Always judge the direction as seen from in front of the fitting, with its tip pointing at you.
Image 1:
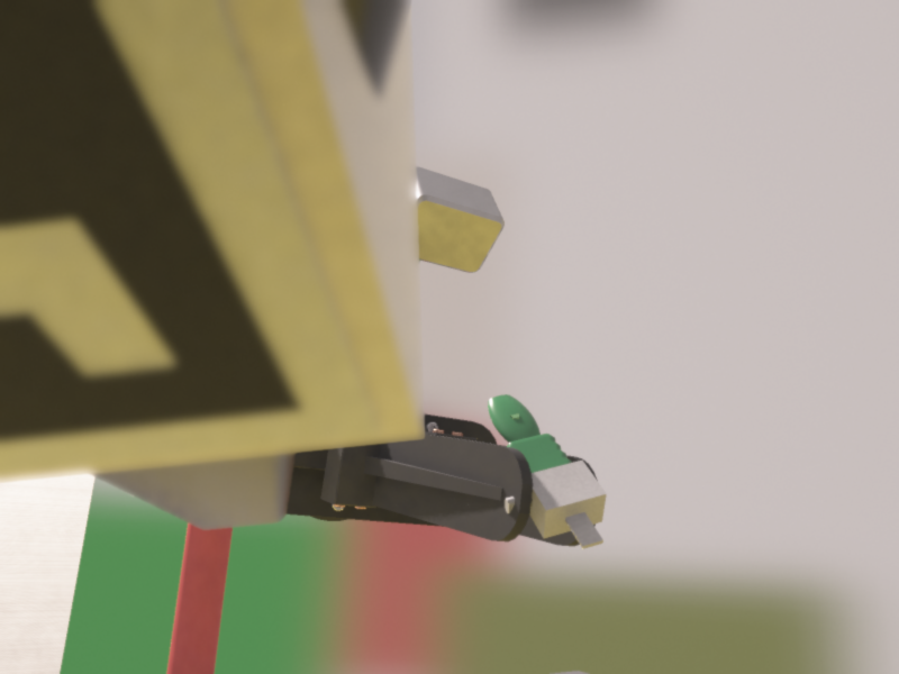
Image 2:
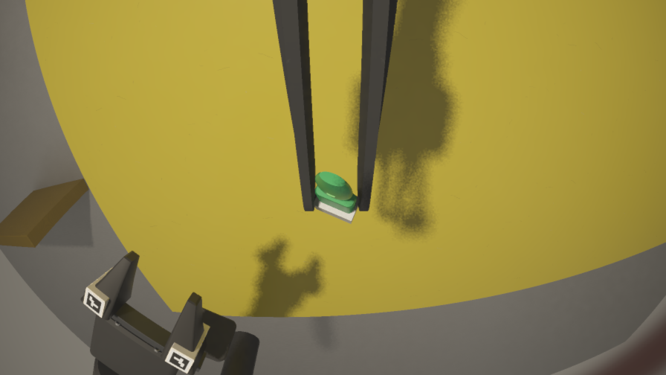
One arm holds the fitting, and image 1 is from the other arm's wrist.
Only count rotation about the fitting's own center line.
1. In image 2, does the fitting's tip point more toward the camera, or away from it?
Away
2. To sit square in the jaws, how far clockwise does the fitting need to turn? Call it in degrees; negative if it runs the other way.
24
